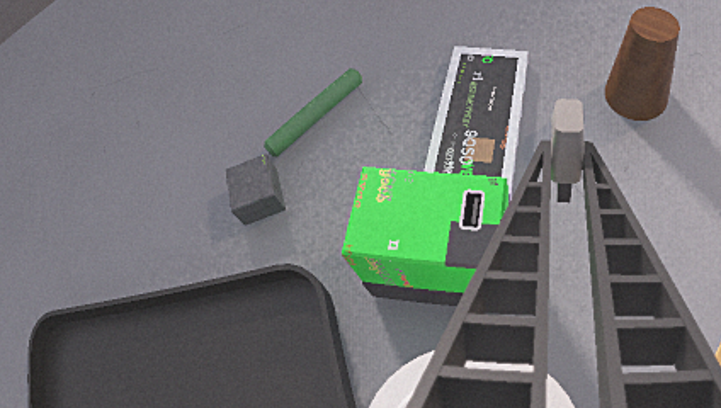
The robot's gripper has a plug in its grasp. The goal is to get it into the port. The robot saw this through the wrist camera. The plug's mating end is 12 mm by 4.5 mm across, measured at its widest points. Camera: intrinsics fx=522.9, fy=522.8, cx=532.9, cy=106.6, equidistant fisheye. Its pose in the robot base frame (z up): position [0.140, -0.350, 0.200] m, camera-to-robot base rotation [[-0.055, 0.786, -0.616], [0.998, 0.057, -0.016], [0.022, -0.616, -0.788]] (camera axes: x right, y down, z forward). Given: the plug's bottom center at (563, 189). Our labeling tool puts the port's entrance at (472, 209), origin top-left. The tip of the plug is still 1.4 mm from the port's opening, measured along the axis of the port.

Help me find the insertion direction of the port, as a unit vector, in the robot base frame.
[0.00, 0.00, -1.00]
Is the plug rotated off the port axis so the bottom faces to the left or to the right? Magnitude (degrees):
right, 1°
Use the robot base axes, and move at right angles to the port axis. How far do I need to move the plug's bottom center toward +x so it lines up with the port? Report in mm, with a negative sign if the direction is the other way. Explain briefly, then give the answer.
Move to the right ≈ -30.3 mm, along [-0.07, 1.00, 0.00]
Move away from the viewer ≈ -6.8 mm, along [-1.00, -0.07, 0.00]
x: -30.3 × -0.07 + -6.8 × -1.0 = 8.9 mm
Answer: 8.9
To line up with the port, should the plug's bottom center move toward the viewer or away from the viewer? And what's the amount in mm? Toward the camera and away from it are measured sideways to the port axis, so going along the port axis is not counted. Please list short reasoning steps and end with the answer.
Bottom at (563, 189), port at (472, 209)
Gap along the axis ≈ 1.4 mm
Pushed straight in, it lands at (563, 191)
Its miss has a component of 18.2 px away from the viewer
Scale that way ≈ 2.66 px/mm
Offset = 18.2 / 2.66 = 6.8 mm
Answer: toward, 6.8 mm
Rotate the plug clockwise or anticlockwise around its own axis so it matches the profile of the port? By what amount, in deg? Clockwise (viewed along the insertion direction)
clockwise, 1°
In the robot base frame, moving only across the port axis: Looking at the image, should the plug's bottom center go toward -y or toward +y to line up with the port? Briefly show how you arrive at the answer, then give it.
Move to the right ≈ -30.3 mm, along [-0.07, 1.00, 0.00]
Move away from the viewer ≈ -6.8 mm, along [-1.00, -0.07, 0.00]
y: -30.3 × 1.0 + -6.8 × -0.07 = -29.8 mm
Answer: -y
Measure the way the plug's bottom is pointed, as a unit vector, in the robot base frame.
[0.21, 0.02, -0.98]
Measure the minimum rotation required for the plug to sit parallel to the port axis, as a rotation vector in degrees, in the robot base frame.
[-1, 12, 0]
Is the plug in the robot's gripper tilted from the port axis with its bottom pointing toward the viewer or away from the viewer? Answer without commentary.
toward
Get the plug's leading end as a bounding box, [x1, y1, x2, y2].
[556, 175, 570, 203]
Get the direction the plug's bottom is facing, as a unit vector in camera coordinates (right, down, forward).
[-0.01, 0.77, 0.64]
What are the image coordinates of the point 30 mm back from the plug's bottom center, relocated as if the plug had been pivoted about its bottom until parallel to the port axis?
(571, 138)
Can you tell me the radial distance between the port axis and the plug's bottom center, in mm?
31.1 mm
